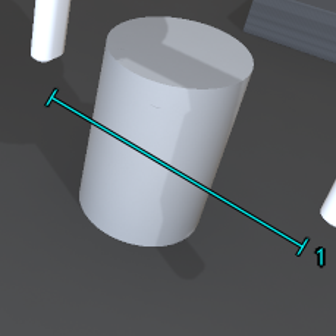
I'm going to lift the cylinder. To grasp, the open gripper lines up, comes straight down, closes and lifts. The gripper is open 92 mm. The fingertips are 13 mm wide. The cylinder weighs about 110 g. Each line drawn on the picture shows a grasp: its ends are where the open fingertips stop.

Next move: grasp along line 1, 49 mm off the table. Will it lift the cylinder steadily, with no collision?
No.
